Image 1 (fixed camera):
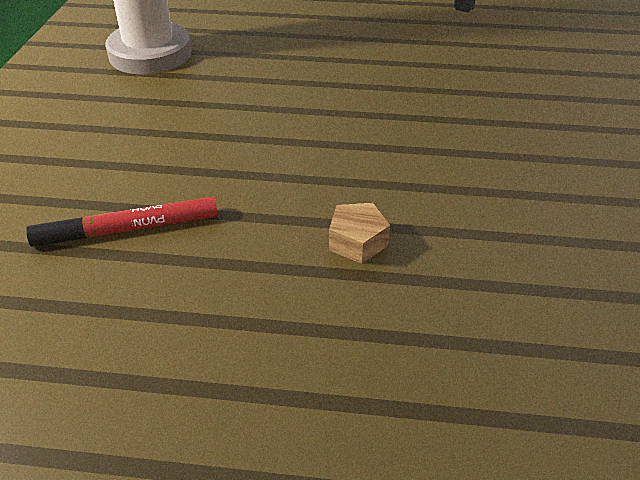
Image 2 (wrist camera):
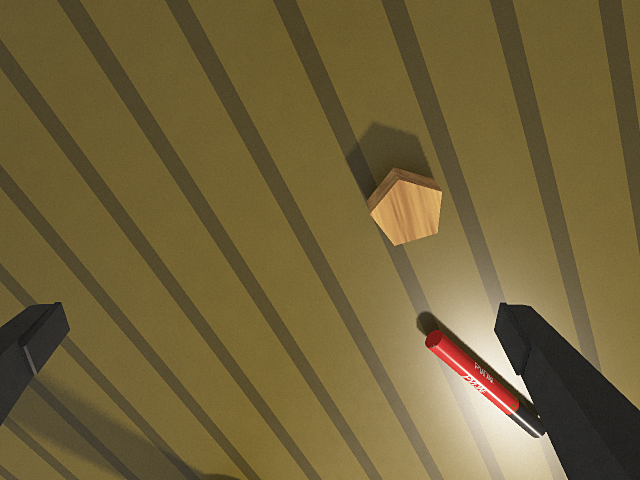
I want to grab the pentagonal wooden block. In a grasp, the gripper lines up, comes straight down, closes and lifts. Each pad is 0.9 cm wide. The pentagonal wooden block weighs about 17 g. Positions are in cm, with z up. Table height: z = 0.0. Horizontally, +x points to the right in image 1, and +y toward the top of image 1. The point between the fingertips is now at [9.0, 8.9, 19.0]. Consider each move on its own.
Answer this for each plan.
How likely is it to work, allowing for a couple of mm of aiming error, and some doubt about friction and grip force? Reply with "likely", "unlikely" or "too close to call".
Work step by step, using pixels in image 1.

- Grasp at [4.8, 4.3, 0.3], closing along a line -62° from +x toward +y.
Open fingertips: [368, 214] and [447, 304]
Their height above the table: 0.3 cm
Way in: clear.
The fingers overlap it by 1.9 cm from their tips.
They only catch its edge, so the first finger pushes it aside.
Answer: unlikely

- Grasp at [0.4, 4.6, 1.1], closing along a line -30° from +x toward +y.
Open fingertips: [285, 221] and [411, 272]
Their height above the table: 1.1 cm
Way in: clear.
The fingers overlap it by 1.1 cm from their tips.
Width at the pads: 3.0 cm
Once gripped, the pads press on it about 20° from head-on.
Weight: about 17 g
Center of mass: [357, 231], 1.8 cm horizontally from the middle of where it's gripped
The pads can hold that.
Answer: likely

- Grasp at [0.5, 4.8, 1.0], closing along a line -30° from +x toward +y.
Open fingertips: [287, 220] and [413, 270]
Their height above the table: 1.0 cm
Way in: clear.
The fingers overlap it by 1.1 cm from their tips.
Width at the pads: 3.2 cm
Once gripped, the pads press on it about 20° from head-on.
Weight: about 17 g
Center of mass: [357, 231], 1.7 cm horizontally from the middle of where it's gripped
The pads can hold that.
Answer: likely
